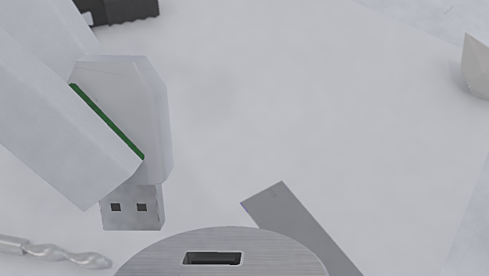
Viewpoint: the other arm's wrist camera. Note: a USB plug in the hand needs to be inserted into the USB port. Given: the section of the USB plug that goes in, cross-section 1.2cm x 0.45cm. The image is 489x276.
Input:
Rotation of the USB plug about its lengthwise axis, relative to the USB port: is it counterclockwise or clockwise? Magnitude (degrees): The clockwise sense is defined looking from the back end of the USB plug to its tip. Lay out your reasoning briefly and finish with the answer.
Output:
Across its tip, its midline runs from [106, 225] to [163, 226]
Matched to the USB port, that would run from [106, 225] to [163, 226]
So it's rolled about 0°
Answer: 0°

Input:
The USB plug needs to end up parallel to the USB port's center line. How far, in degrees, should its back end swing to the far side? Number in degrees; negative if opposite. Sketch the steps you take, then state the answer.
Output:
If it were straight, the USB plug would be seen about 61° from end-on
It's seen about 61° from end-on
Its back end leans 61 - 61 = 0°
Answer: 0
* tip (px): [135, 225]
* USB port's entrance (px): [212, 258]
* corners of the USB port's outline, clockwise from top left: [186, 251], [241, 252], [239, 265], [181, 264]
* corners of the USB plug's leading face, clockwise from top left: [110, 220], [165, 220], [160, 231], [103, 231]
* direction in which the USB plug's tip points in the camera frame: [-0.03, 0.91, 0.41]
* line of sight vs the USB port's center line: 57°
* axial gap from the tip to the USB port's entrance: 8.0 mm
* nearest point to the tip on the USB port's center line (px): [210, 227]
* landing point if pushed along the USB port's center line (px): [139, 257]
